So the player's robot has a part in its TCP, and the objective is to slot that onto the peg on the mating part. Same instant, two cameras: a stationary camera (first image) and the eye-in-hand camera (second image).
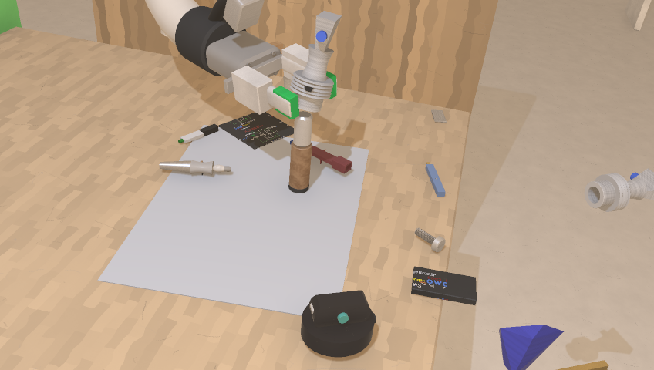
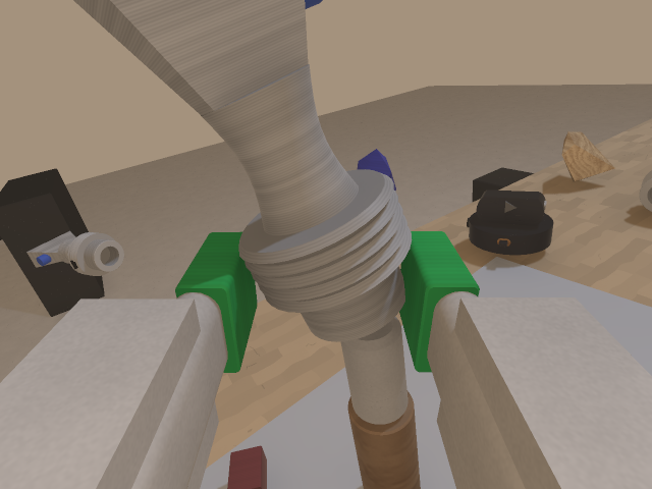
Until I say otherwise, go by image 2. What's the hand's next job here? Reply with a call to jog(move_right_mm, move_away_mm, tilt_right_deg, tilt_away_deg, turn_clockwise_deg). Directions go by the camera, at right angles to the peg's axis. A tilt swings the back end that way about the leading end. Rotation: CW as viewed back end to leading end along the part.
jog(2.9, 0.0, 14, 0, 0)

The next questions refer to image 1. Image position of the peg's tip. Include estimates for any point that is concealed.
(303, 114)

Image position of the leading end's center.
(306, 106)

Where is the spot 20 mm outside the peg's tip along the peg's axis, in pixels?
(305, 96)

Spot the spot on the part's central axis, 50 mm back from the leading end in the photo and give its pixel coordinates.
(318, 58)

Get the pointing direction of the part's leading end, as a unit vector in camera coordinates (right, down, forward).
[-0.25, 0.88, 0.40]

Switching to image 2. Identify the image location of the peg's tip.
(369, 323)

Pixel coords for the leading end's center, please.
(355, 302)

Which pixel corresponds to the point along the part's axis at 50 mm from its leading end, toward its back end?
(276, 135)

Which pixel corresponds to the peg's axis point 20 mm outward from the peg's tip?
(361, 264)

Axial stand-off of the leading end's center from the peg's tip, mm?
8.0 mm

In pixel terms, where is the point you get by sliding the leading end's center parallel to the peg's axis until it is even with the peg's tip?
(359, 324)

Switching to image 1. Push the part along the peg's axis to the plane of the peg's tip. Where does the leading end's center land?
(305, 113)

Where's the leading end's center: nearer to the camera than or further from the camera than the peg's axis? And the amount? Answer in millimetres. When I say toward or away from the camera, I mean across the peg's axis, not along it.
Further, 2.0 mm

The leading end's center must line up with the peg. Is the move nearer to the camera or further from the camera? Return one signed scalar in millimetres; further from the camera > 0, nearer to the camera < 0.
-2.0
